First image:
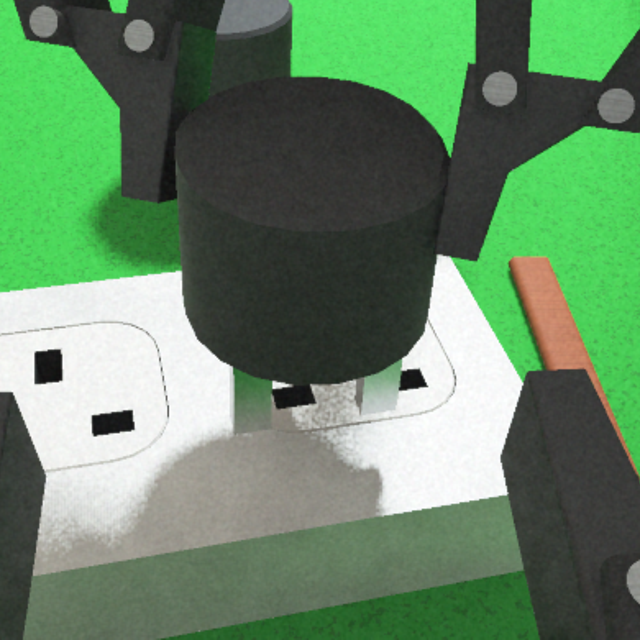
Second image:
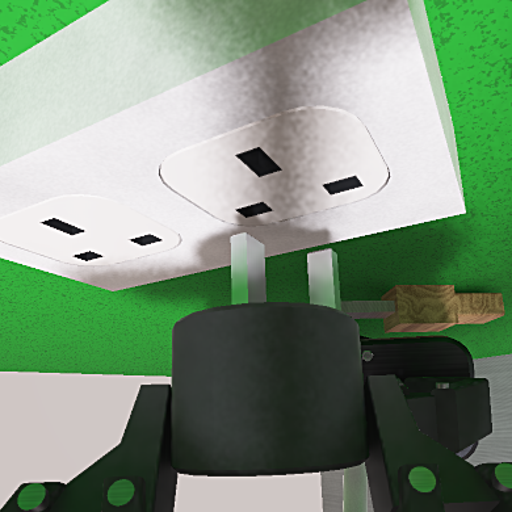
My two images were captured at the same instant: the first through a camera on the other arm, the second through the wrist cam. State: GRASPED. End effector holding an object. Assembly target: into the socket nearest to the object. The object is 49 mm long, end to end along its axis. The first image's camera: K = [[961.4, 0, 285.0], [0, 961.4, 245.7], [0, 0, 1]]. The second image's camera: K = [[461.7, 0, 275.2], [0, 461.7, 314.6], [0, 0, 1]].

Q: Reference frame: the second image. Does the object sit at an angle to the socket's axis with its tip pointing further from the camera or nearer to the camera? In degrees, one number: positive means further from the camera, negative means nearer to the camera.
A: 0

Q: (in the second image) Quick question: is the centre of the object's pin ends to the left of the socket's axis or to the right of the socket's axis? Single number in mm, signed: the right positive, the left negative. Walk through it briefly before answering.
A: Tip at [264, 249], socket at [277, 179]
Gap along the axis ≈ 8.7 mm
Pushed straight in, it lands at [262, 215]
Its miss has a component of 15.5 px to the left
Scale that way ≈ 4.44 px/mm
Offset = 15.5 / 4.44 = 3.5 mm
Final answer: -3.5

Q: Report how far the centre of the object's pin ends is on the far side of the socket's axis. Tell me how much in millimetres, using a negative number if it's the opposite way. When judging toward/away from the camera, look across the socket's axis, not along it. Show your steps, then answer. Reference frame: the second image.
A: The second image: tip at [264, 249], socket at [277, 179]
The first image: tip at [300, 376], socket at [337, 354]
Let g be the gap along the axis, d the offset away from the second image's camera, and s the offset to the right in the second image
s ≈ -3.5 mm
In the second image it looks 15.7 mm out along the axis: 0.87 g + 0.49 d + 0.01 s = 15.7
In the first image it looks -4.6 mm out along the axis: 0.73 g - 0.68 d - 0.11 s = -4.6
Solving: g = 8.7 mm, d = 16.7 mm
Final answer: 16.7
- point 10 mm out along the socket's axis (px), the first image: [339, 315]
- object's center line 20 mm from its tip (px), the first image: [304, 291]
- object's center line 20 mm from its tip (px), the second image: [267, 331]
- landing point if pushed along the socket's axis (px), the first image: [299, 410]

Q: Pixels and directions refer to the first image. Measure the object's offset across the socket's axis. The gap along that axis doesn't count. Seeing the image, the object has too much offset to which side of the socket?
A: The left

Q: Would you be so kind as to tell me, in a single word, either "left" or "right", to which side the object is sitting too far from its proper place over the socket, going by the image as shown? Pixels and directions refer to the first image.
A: left
